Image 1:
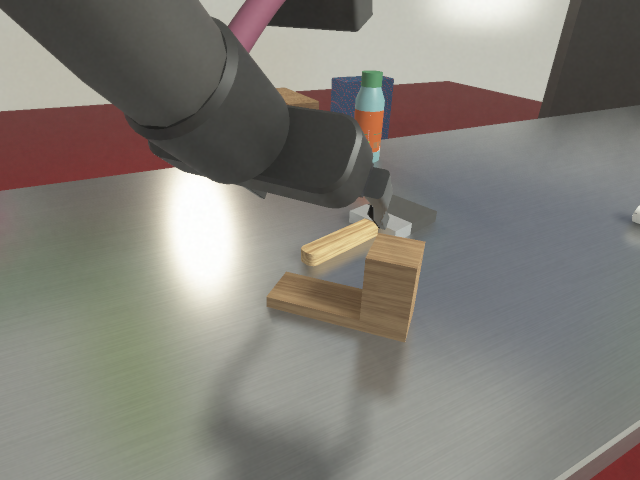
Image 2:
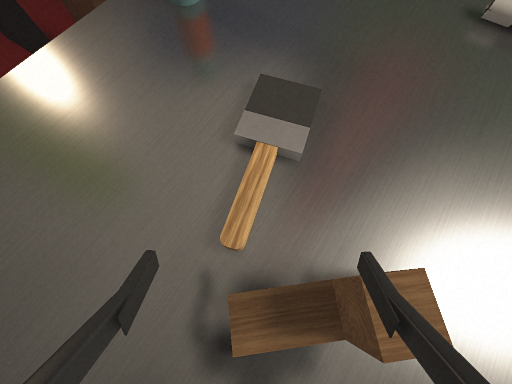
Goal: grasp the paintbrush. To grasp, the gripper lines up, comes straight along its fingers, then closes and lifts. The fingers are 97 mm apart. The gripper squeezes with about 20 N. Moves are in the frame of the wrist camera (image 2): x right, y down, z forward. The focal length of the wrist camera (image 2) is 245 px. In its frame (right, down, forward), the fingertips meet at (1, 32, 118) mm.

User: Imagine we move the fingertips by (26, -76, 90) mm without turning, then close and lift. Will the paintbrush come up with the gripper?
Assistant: Yes.

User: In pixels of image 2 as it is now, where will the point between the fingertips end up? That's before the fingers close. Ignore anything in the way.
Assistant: (287, 140)
